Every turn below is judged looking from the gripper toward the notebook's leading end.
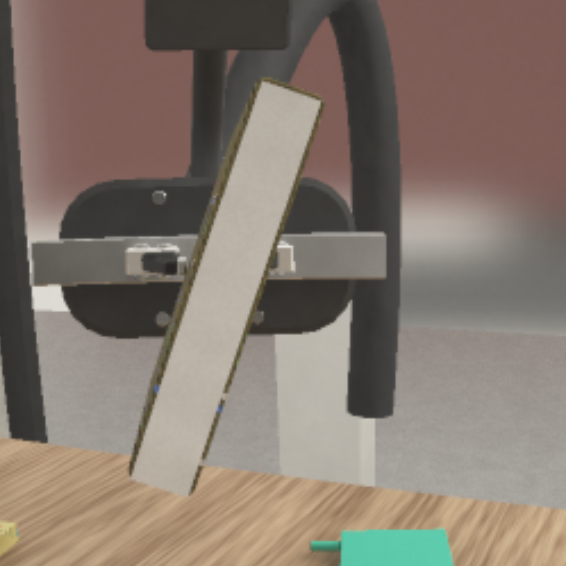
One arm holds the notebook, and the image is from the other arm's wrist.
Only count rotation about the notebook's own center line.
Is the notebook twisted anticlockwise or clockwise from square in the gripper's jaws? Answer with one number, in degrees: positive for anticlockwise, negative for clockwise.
20
